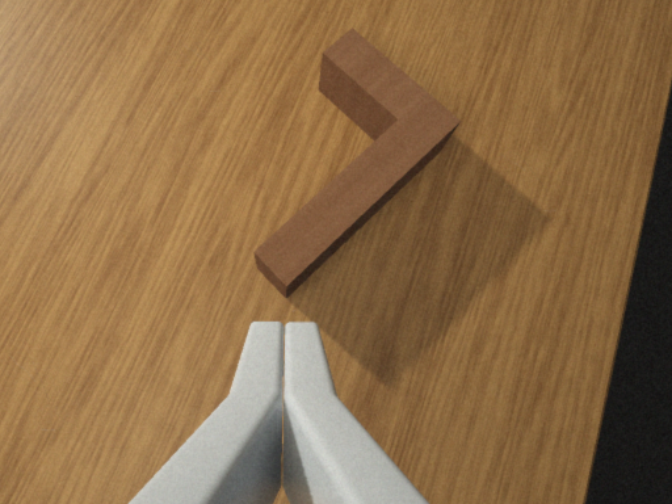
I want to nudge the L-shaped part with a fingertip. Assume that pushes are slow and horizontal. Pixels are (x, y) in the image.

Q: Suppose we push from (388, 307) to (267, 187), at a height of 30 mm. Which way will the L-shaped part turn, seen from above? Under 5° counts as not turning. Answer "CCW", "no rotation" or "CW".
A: CW
